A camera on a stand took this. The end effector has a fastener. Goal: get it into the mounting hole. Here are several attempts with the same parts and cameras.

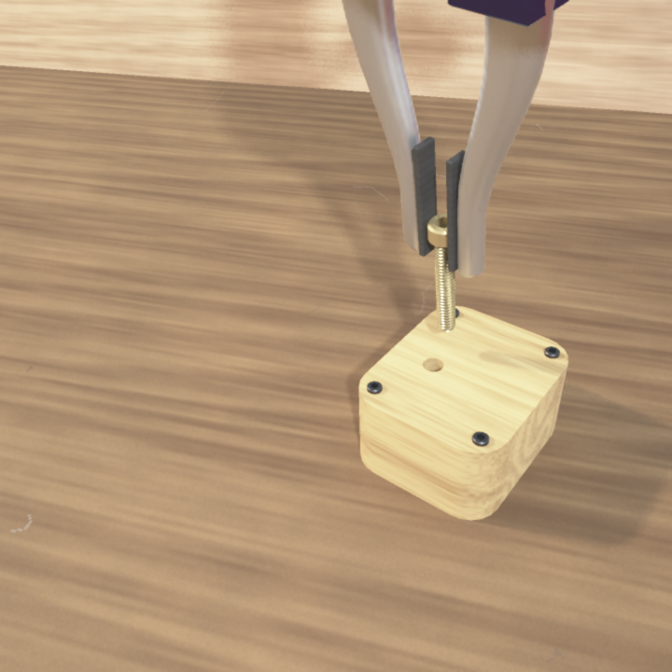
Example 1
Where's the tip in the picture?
[446, 326]
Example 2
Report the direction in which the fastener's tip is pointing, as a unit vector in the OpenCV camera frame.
[0.12, 0.69, 0.71]

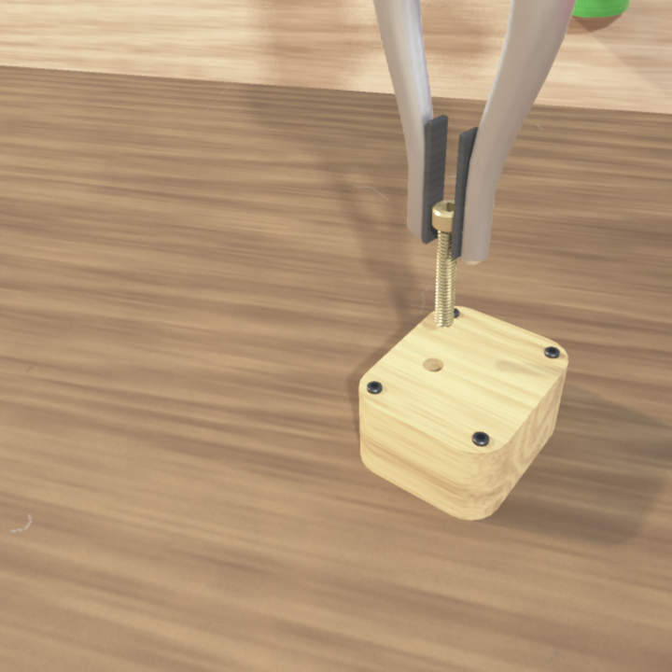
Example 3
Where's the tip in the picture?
[444, 323]
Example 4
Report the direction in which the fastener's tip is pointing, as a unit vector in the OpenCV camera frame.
[0.06, 0.77, 0.64]

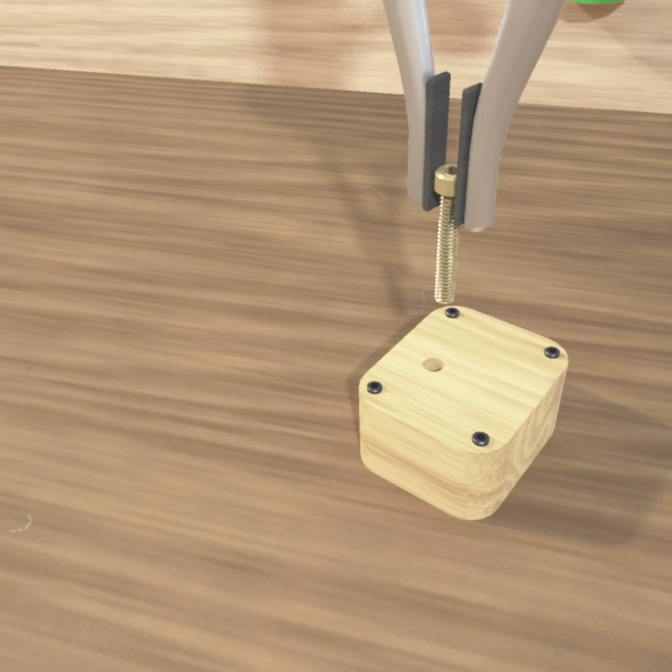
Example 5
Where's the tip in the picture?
[444, 298]
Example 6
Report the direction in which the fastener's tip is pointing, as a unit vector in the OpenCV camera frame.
[0.04, 0.78, 0.62]

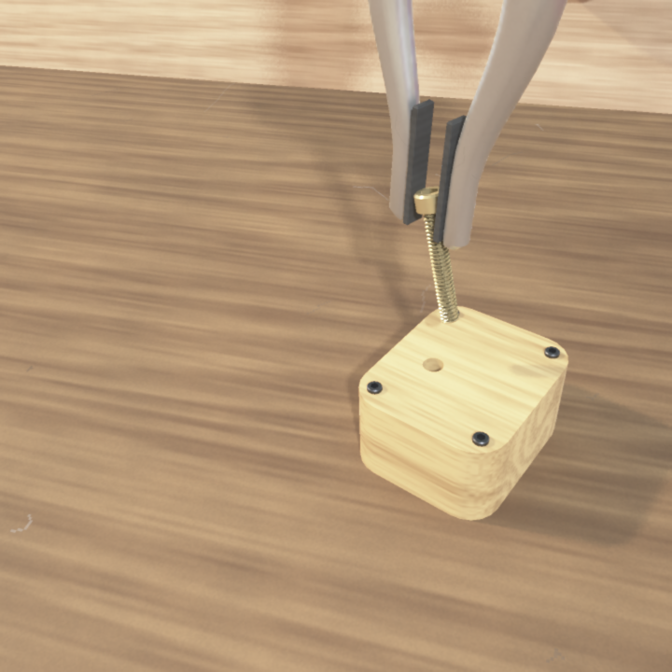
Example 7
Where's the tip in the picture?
[450, 319]
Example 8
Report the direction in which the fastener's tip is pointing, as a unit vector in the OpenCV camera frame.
[0.21, 0.87, 0.45]

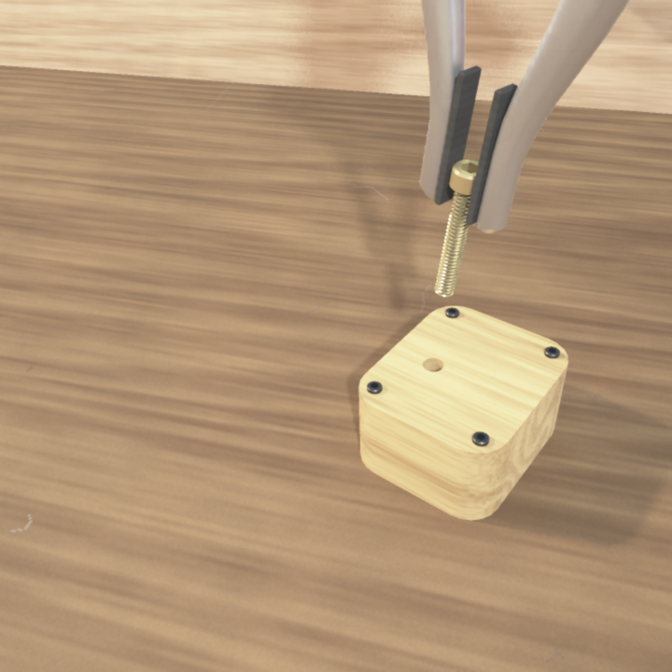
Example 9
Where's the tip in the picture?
[444, 290]
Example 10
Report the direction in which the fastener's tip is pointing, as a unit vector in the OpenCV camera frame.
[-0.06, 0.72, 0.69]

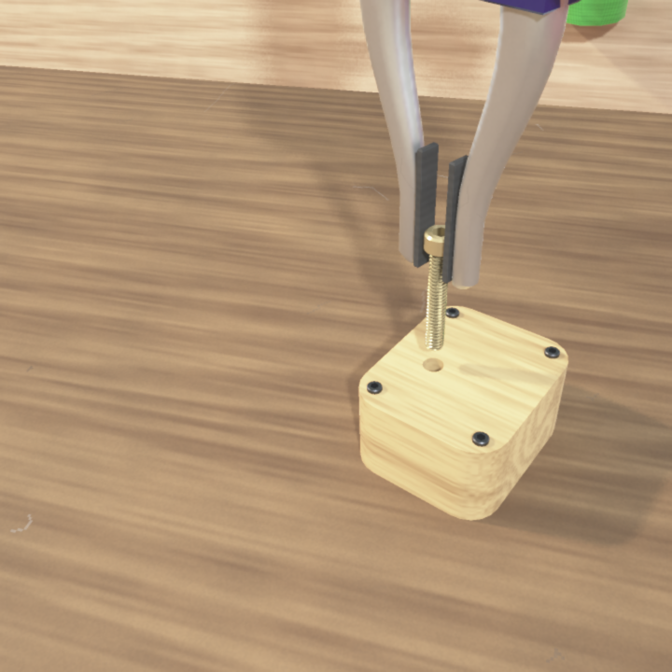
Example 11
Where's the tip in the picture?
[434, 345]
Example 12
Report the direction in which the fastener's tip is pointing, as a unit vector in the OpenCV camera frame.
[0.04, 0.78, 0.63]

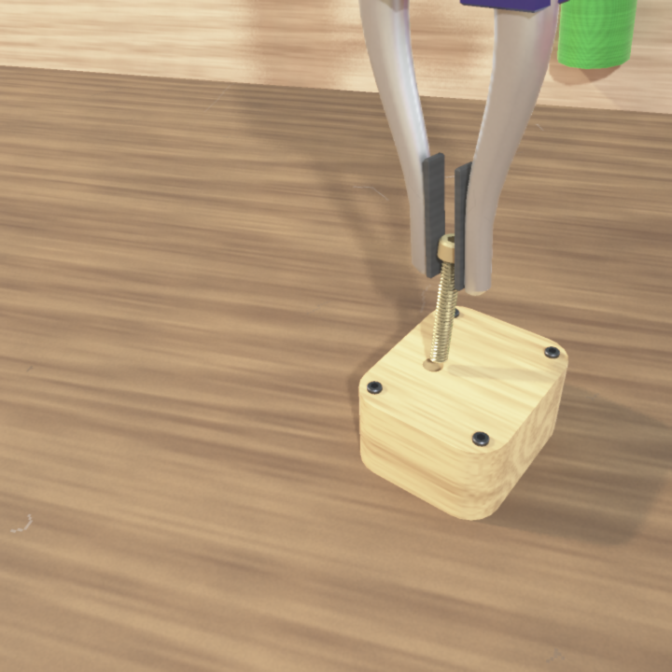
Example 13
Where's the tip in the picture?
[438, 358]
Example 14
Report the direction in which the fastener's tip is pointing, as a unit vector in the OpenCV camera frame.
[-0.04, 0.84, 0.54]

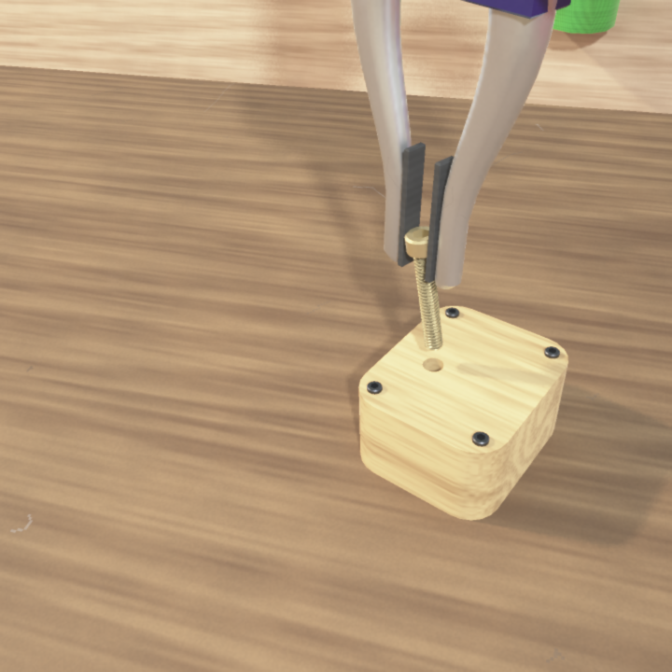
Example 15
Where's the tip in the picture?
[434, 345]
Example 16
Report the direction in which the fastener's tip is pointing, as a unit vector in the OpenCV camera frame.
[0.17, 0.77, 0.62]
